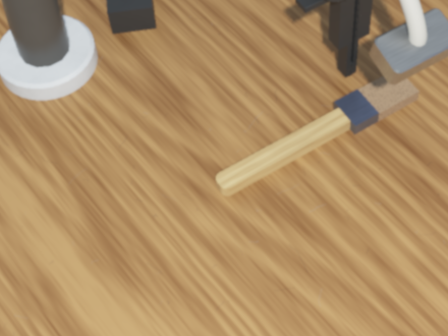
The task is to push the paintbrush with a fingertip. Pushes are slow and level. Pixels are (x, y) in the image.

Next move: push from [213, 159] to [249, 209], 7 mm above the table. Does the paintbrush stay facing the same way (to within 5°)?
No
